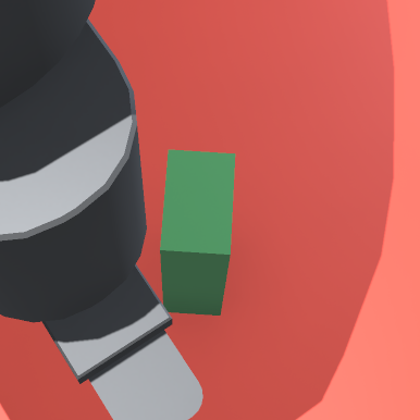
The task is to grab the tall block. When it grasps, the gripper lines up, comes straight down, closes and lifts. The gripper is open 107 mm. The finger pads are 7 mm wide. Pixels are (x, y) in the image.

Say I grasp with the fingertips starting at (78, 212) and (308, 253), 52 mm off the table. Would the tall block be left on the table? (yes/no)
no
